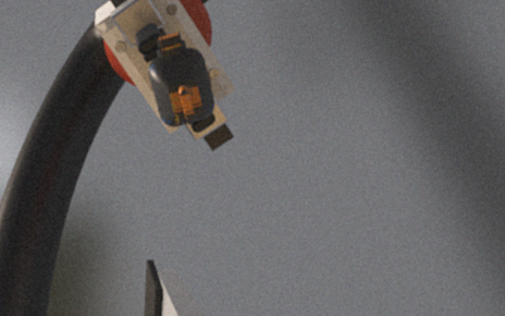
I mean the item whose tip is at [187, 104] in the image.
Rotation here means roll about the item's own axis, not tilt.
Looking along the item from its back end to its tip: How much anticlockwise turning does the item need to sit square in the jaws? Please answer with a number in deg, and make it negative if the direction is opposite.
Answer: -19
